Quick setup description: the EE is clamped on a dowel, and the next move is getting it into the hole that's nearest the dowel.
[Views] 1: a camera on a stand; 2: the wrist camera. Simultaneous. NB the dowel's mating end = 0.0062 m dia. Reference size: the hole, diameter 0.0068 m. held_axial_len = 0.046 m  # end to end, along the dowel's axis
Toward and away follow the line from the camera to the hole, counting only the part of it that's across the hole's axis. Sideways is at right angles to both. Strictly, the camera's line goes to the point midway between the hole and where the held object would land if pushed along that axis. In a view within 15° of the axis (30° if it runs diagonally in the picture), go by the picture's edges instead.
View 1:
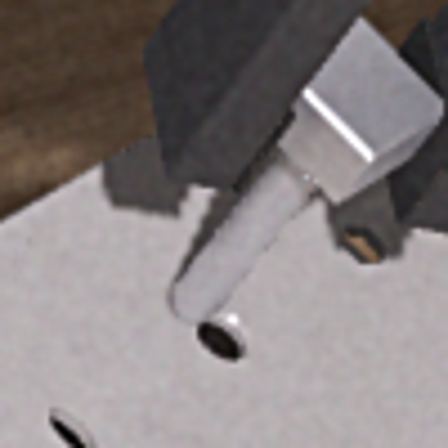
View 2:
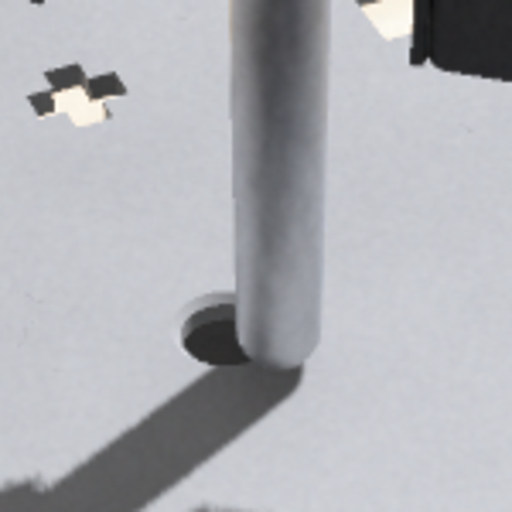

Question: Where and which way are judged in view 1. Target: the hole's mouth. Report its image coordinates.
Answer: [223, 335]
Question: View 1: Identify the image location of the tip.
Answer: [186, 313]
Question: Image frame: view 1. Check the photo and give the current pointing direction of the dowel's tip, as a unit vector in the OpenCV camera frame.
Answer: [-0.33, 0.62, 0.71]
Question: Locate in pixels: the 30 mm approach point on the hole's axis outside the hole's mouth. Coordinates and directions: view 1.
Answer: [336, 188]
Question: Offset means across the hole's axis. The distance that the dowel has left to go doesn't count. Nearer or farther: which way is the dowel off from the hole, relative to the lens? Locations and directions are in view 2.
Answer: Nearer
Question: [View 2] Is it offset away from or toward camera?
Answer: Toward
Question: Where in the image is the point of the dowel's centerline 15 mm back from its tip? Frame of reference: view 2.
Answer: [279, 175]
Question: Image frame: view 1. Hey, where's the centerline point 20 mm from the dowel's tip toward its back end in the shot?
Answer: [260, 216]
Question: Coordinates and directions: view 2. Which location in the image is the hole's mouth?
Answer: [225, 328]
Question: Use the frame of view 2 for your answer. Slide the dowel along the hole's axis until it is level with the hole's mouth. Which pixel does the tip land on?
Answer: [278, 361]
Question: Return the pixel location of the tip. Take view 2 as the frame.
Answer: [278, 359]
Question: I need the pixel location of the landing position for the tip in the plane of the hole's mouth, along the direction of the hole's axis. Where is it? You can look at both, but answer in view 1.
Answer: [185, 313]
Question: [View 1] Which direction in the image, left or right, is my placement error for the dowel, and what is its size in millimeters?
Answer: Left, 5.2 mm
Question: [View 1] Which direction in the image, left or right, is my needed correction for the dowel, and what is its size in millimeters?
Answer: Right, 5.2 mm
